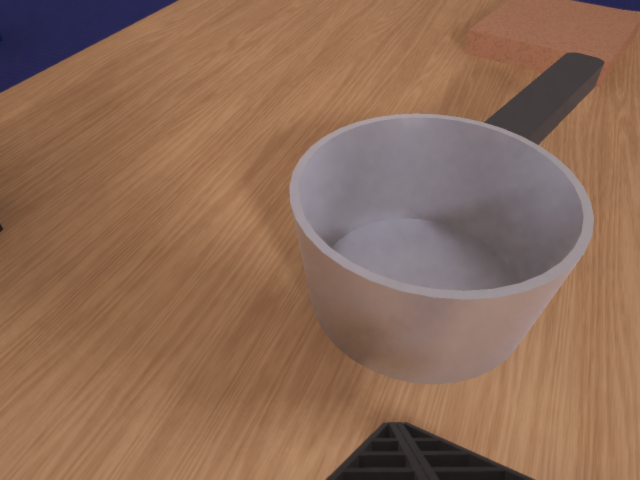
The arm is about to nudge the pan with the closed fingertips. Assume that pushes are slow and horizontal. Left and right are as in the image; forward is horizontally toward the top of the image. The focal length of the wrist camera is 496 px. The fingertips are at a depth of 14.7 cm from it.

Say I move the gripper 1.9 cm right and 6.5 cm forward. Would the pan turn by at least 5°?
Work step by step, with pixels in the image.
The push goes from (395, 448) to (425, 283).
In the image, it goes mostly up.
The center of mass is at (433, 241). Projected to the push's height, it's at (436, 230).
The push's line passes through the center of mass.
Pushing up, through the center of mass, slides it with almost no turn.
Answer: No.

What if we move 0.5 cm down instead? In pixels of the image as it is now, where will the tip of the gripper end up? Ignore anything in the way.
(393, 455)

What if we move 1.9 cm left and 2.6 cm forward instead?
(330, 372)
